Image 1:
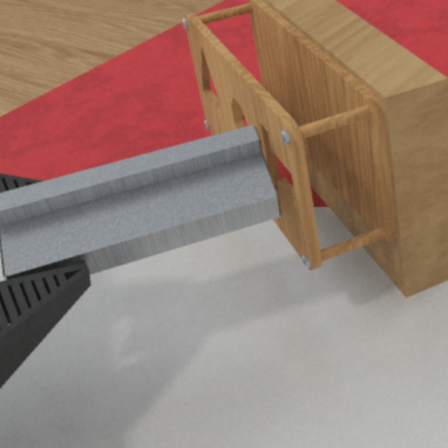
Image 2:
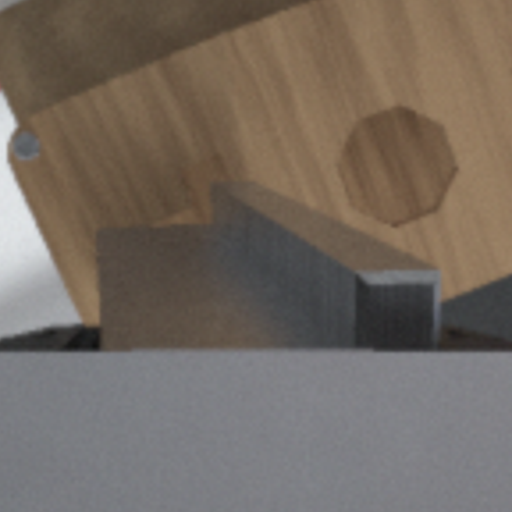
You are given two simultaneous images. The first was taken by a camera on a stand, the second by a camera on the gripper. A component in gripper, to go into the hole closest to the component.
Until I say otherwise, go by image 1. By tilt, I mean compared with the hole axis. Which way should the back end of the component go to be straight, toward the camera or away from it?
Toward the camera, by 7°.
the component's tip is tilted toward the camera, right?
yes
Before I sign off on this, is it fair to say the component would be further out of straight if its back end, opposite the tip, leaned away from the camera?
Yes
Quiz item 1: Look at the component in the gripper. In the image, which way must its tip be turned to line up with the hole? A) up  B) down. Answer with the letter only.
A
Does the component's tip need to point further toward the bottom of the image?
No
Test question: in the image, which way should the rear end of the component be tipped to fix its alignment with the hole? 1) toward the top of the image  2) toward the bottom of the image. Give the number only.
2
